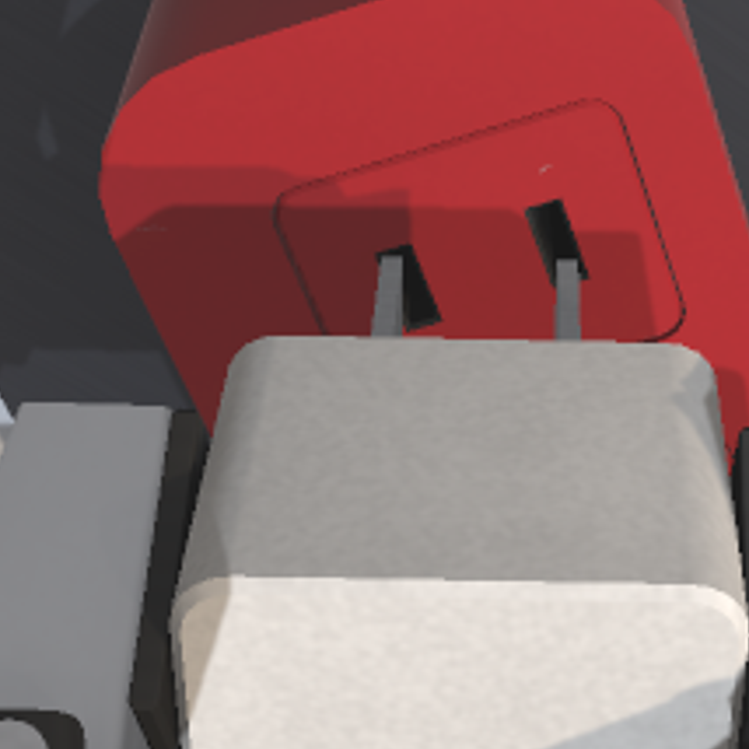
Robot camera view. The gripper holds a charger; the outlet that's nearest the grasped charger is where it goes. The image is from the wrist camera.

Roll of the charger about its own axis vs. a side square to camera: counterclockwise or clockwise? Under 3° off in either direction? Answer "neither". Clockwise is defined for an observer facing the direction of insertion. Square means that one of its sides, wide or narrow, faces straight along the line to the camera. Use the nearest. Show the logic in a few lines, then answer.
Across its tip, its midline runs from [382, 290] to [576, 294]
Square to the camera, that would run from [382, 287] to [576, 296]
So it's rolled about 2° counterclockwise
Final answer: neither
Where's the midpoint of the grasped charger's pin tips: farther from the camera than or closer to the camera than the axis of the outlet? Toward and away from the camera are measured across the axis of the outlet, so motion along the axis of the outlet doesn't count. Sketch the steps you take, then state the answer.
Tip at [479, 292], outlet at [482, 266]
Gap along the axis ≈ 14.4 mm
Pushed straight in, it lands at [476, 198]
Its miss has a component of 67.9 px closer to the camera
Scale that way ≈ 10.78 px/mm
Offset = 67.9 / 10.78 = 6.3 mm
Final answer: closer
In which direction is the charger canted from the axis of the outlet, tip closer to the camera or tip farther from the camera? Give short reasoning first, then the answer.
If it were straight, the charger would be seen about 31° from end-on
It's seen about 33° from end-on
Its rear end leans 33 - 31 = 2° farther from the camera, so its tip points closer to the camera
Final answer: closer
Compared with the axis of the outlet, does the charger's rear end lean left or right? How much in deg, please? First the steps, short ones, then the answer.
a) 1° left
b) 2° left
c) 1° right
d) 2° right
Tip at [479, 292]
30 mm back along its center line: [466, 564]
If it were straight, that would be at [487, 553]
The difference has a component of 21.4 px left
At about 16.7 px/mm, that's 21.4 / 16.7 = 1.3 mm
Its rear end leans asin(1.3 / 30) = 2° that way, so its tip points right
Final answer: b
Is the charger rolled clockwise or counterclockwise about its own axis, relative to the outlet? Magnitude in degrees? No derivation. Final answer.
19° clockwise
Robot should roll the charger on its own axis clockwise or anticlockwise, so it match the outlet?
anticlockwise
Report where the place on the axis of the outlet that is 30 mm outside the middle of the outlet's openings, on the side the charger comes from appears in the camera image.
[490, 491]
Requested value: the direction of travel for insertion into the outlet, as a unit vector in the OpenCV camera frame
[-0.05, -0.49, 0.87]
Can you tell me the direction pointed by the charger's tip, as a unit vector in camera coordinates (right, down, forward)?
[-0.01, -0.51, 0.86]
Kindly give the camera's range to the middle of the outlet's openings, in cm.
15.8 cm
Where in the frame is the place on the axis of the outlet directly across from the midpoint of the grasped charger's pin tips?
[486, 363]
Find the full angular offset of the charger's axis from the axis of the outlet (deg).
3
